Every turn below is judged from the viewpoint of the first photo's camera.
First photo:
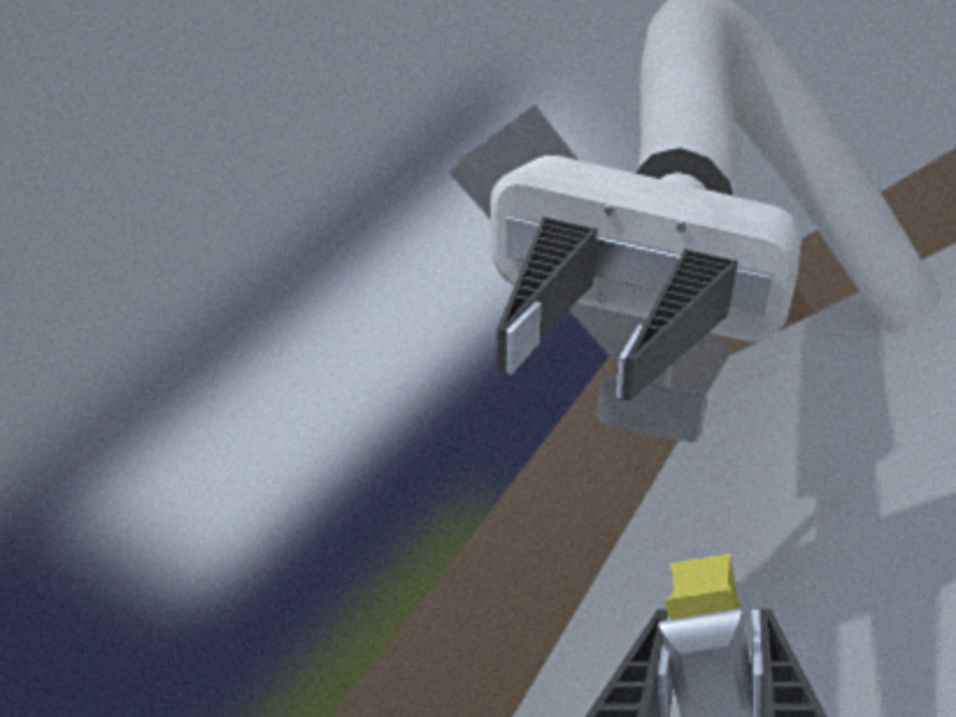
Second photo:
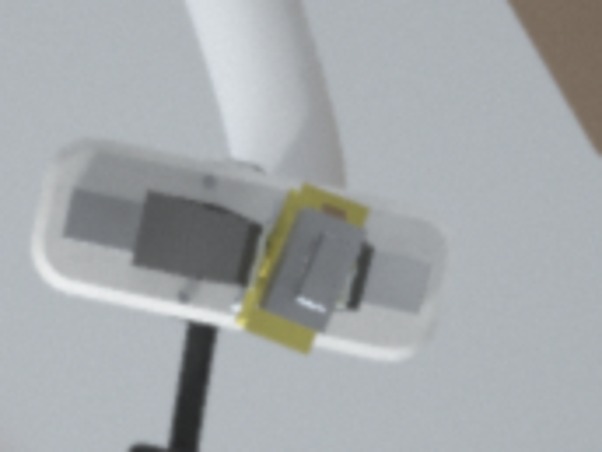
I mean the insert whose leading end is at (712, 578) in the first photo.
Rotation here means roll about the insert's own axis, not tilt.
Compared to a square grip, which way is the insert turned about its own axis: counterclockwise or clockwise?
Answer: counterclockwise
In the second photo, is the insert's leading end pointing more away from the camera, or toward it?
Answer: toward
